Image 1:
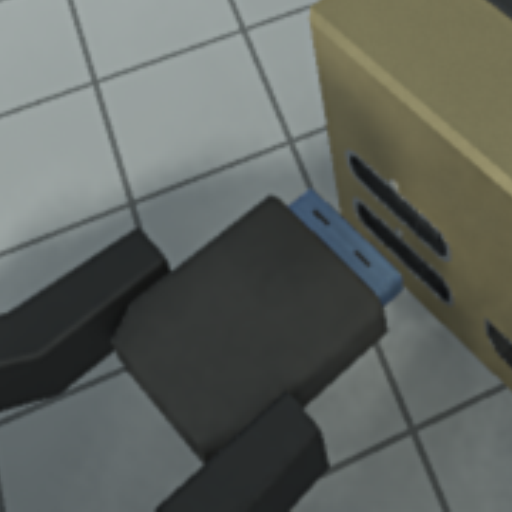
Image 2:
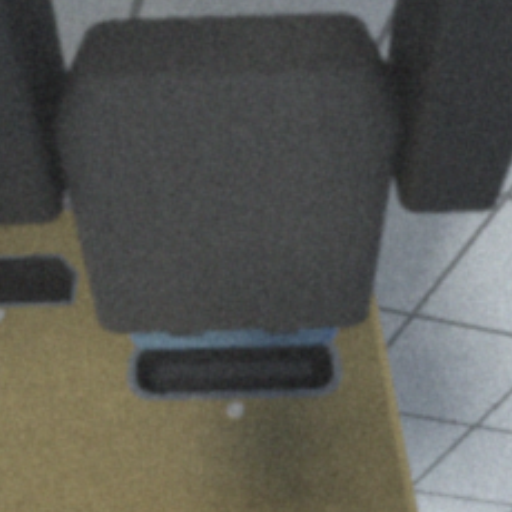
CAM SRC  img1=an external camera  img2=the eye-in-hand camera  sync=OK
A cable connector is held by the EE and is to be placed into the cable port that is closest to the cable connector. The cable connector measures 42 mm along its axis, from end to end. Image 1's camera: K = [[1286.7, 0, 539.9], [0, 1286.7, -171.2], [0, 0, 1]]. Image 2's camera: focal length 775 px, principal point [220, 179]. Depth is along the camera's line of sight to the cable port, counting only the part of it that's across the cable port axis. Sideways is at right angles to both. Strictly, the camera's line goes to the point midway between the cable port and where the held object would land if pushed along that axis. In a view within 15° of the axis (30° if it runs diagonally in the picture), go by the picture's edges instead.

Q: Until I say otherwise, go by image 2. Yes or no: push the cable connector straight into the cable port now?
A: Yes. It's lined up and straight, so push it straight in.
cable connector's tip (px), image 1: [355, 238]
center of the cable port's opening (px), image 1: [397, 204]
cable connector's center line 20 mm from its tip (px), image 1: [267, 312]
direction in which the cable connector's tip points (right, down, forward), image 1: [0.69, -0.47, 0.55]
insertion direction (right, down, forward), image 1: [0.69, -0.47, 0.55]
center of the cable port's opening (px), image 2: [234, 366]
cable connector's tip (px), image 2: [233, 324]
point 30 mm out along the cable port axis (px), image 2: [229, 212]
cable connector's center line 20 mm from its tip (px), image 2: [230, 214]
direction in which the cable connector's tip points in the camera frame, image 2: [0.03, 0.73, 0.68]
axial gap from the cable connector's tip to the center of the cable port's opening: 10.0 mm
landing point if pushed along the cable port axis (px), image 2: [234, 368]
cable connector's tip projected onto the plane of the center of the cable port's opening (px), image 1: [396, 203]
